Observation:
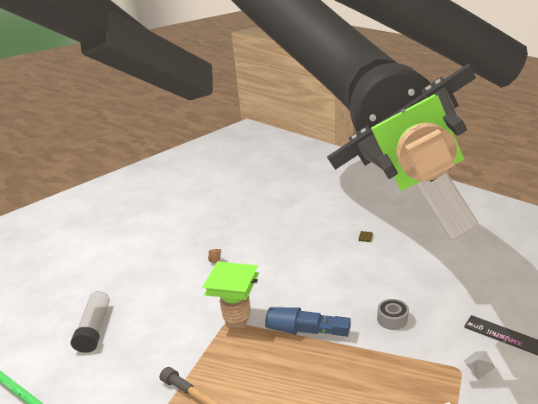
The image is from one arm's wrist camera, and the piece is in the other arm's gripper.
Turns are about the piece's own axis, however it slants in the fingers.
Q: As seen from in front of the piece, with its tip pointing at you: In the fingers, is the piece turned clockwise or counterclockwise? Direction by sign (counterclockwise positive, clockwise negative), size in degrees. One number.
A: -5.5
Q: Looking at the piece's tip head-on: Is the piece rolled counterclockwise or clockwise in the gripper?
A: clockwise
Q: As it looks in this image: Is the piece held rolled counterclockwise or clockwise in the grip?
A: clockwise
